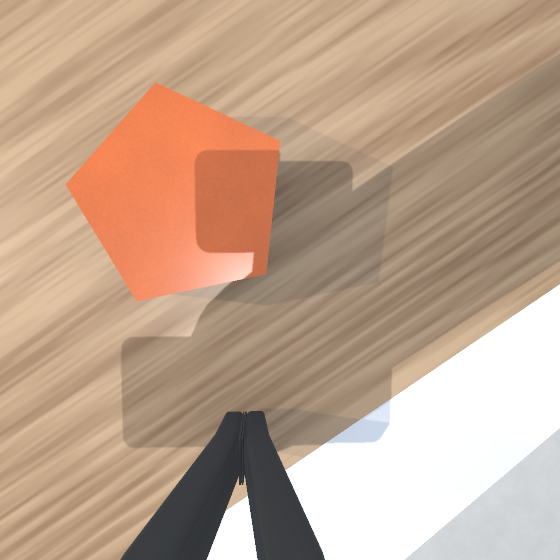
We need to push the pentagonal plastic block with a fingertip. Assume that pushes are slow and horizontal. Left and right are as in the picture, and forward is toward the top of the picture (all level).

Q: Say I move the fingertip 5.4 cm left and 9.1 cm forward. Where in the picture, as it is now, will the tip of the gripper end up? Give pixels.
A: [109, 213]

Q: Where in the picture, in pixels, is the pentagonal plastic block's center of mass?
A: [190, 203]

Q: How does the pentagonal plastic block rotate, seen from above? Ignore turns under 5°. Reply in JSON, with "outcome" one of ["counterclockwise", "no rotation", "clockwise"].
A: {"outcome": "clockwise"}

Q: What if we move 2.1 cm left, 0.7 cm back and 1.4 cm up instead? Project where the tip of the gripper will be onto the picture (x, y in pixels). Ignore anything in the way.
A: [186, 469]

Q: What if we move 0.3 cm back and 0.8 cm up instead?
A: [243, 448]

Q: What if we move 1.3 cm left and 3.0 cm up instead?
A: [199, 475]

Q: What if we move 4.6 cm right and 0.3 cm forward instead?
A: [352, 422]

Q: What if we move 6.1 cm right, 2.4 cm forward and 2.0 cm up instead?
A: [409, 391]

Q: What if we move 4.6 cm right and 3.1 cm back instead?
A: [353, 499]
